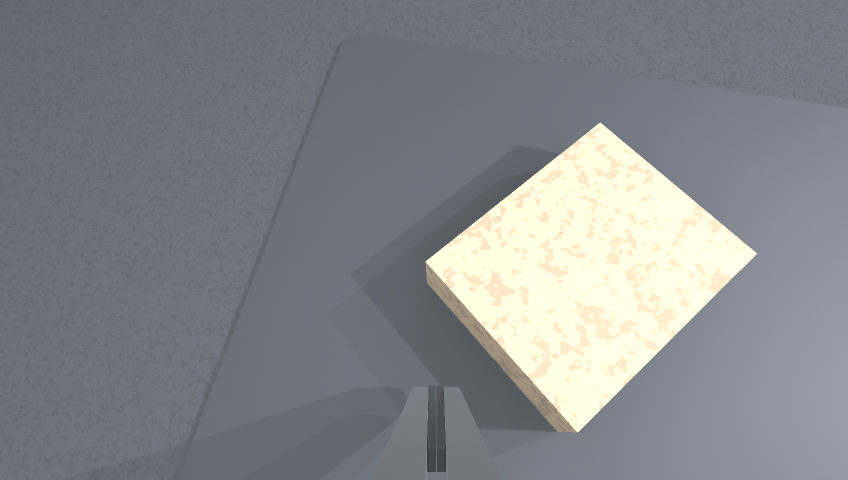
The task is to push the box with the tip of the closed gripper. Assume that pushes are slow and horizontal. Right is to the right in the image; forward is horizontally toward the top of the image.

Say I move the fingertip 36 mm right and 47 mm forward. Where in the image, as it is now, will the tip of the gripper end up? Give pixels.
(530, 265)

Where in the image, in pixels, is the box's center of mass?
(579, 269)

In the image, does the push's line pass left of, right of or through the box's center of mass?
Left of it

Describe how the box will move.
It slides, and turns clockwise by about 10° (seen from above).
